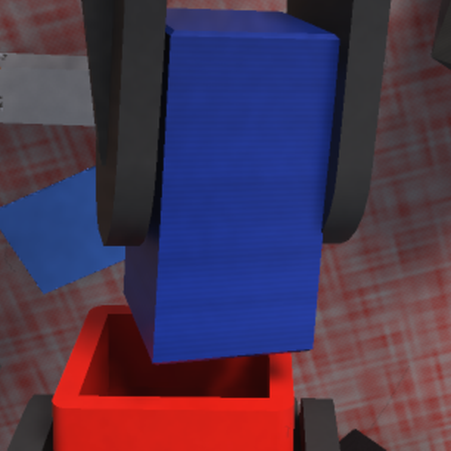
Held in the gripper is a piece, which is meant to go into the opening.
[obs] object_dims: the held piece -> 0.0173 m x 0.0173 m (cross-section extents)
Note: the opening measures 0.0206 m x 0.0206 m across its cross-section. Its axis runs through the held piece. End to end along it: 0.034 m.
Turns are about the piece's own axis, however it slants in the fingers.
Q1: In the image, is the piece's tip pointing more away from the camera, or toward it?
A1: Away

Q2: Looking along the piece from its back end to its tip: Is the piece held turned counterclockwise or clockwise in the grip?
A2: Counterclockwise
